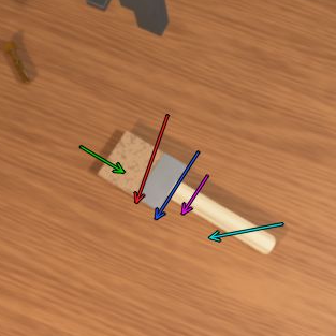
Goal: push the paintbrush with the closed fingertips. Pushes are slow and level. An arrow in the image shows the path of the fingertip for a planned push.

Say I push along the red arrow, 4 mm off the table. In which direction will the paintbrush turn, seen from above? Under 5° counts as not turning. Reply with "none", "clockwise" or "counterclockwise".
counterclockwise
